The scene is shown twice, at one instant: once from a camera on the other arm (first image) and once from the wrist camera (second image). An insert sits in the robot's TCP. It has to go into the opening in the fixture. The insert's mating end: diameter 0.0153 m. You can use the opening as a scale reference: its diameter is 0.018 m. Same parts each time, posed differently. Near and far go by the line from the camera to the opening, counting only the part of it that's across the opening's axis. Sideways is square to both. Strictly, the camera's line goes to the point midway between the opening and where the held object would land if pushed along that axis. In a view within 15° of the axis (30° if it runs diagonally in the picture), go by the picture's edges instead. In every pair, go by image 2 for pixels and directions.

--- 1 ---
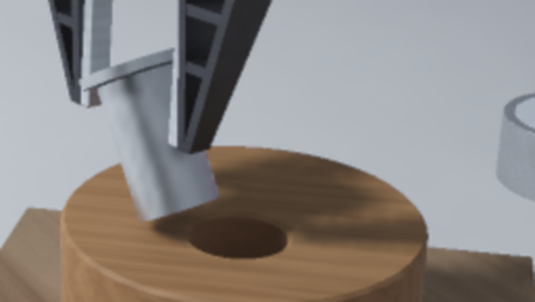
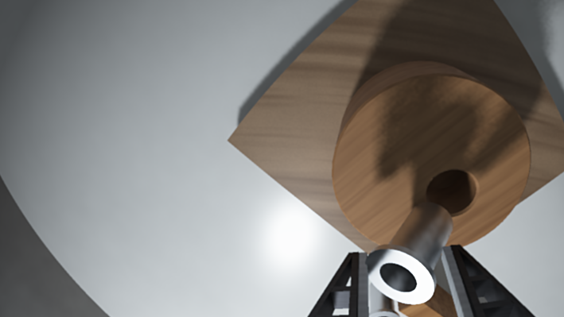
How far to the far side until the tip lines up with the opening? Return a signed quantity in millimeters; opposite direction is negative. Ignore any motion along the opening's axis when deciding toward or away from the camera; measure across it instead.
-4.5
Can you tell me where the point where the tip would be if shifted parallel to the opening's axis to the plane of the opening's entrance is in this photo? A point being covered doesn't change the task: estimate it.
(429, 213)

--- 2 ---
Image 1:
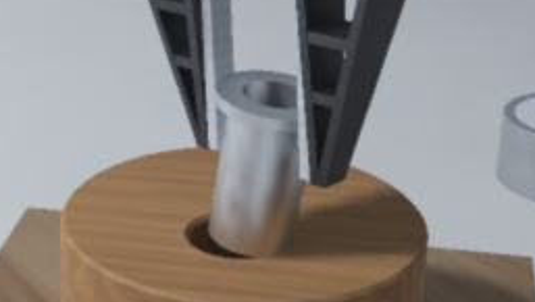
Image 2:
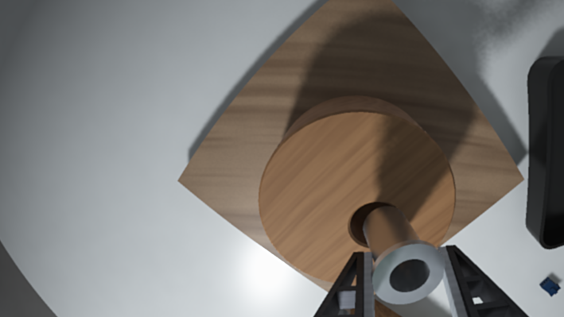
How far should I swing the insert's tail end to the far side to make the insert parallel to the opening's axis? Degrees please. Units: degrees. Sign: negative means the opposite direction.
2
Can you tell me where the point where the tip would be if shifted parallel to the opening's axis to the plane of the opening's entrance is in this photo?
(384, 224)

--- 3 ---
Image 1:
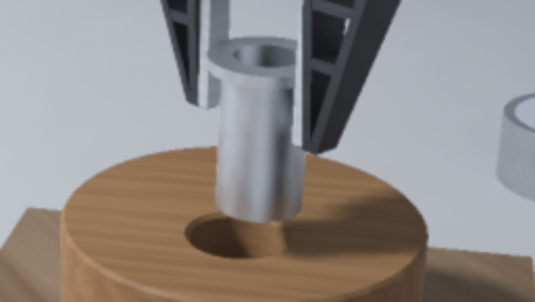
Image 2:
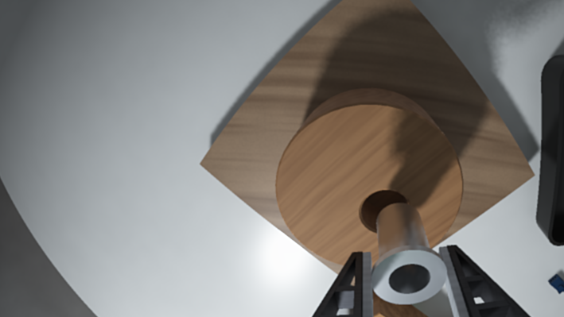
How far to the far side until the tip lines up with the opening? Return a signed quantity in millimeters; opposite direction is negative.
0.3
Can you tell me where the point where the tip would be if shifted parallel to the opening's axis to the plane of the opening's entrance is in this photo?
(396, 210)

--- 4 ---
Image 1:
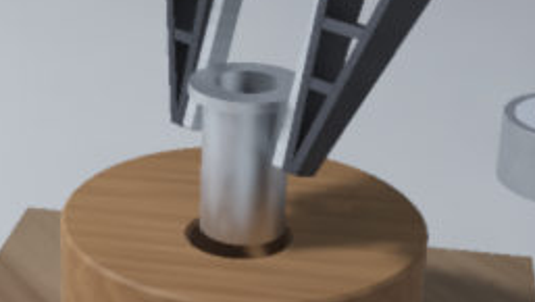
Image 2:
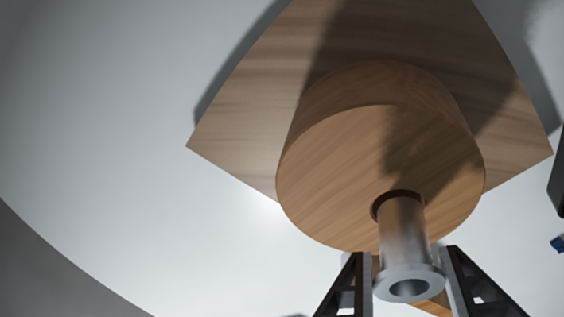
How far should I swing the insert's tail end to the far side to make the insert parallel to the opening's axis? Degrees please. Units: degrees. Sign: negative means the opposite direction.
0
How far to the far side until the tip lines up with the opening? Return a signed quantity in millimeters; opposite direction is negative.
0.4
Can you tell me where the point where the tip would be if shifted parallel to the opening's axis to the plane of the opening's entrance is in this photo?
(399, 208)

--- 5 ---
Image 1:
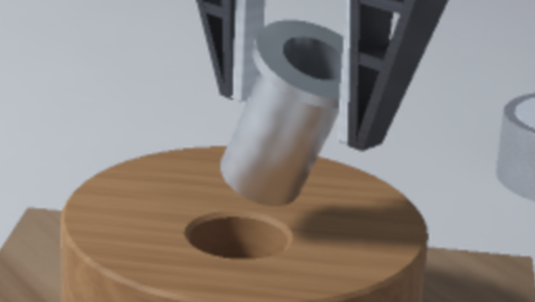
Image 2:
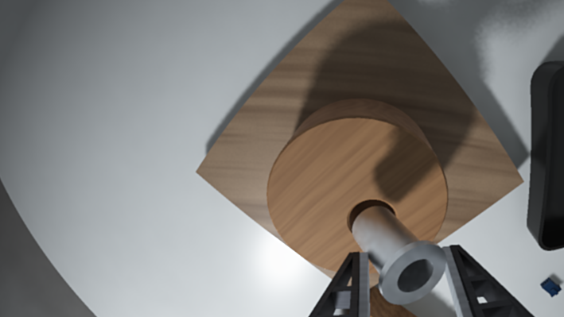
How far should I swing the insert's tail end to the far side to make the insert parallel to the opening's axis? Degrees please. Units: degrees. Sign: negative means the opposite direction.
1
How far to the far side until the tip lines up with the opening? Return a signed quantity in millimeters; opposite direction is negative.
4.9
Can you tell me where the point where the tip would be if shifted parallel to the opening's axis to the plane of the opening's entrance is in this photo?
(372, 210)
